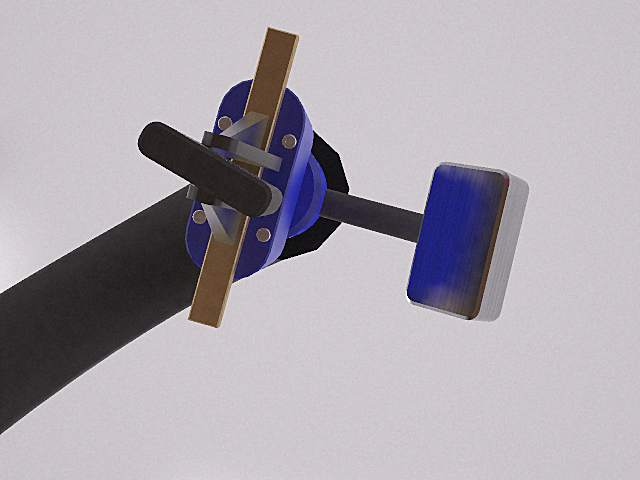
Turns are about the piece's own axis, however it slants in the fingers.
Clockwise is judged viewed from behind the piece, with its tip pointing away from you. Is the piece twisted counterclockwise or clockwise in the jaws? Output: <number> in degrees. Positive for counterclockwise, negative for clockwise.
14.9
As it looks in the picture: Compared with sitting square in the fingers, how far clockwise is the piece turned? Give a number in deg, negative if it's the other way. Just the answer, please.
14.9
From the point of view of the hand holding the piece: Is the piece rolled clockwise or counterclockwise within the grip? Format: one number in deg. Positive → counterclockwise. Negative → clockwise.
14.9
